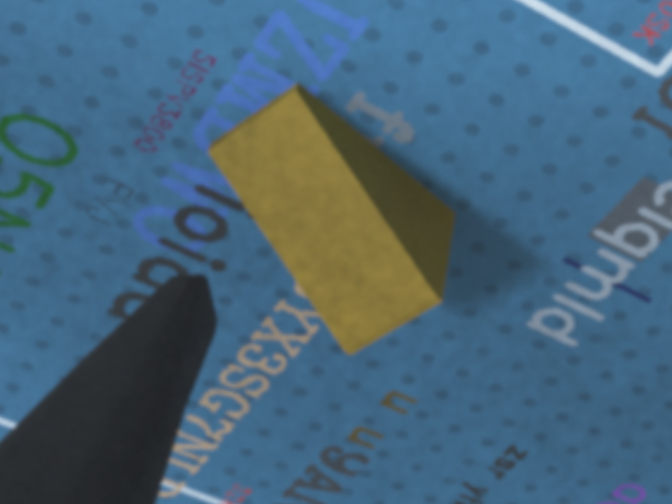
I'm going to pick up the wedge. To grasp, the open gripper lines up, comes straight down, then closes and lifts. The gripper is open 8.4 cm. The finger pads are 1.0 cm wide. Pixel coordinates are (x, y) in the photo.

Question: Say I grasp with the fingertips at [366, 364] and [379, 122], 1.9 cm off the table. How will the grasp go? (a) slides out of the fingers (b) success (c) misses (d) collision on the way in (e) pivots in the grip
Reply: a
